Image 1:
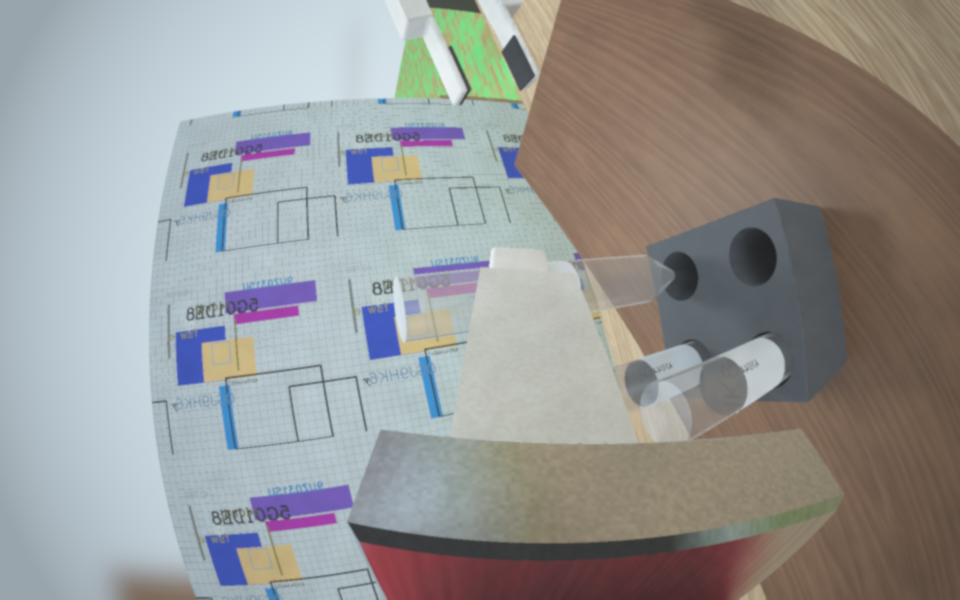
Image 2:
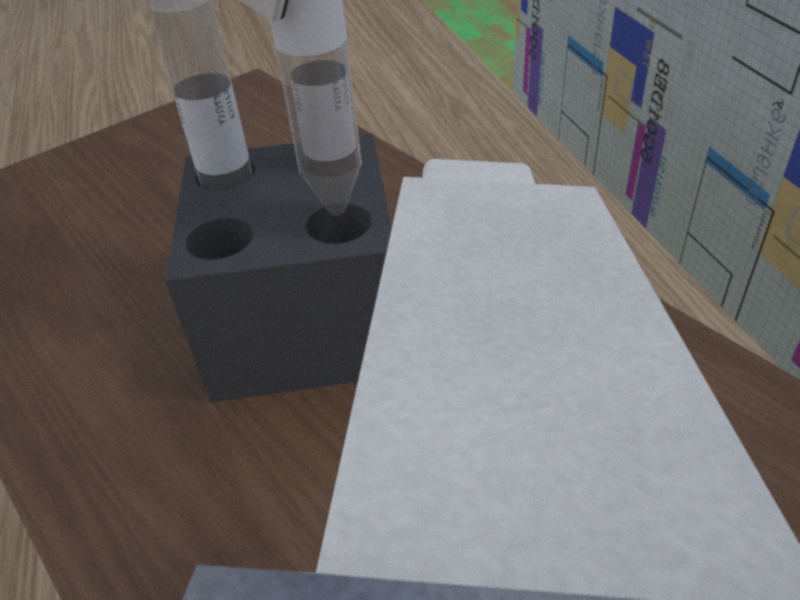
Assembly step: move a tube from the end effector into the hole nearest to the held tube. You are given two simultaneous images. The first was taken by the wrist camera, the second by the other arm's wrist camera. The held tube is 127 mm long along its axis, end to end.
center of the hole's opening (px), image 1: (679, 276)
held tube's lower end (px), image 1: (670, 275)
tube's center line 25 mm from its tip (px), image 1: (635, 279)
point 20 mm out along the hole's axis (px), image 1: (652, 280)
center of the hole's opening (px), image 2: (338, 222)
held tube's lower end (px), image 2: (337, 211)
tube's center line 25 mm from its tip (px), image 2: (327, 151)
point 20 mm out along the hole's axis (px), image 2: (331, 176)
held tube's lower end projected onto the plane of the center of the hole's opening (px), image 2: (339, 224)
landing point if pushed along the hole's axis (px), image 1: (678, 274)
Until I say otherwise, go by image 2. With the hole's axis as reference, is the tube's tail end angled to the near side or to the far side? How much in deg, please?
0 deg
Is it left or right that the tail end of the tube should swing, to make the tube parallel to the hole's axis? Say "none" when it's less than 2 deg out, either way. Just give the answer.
none
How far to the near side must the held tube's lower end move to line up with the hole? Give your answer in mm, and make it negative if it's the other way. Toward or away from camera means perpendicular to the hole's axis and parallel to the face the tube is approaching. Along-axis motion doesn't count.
-1.1
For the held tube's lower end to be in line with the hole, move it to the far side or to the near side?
far side
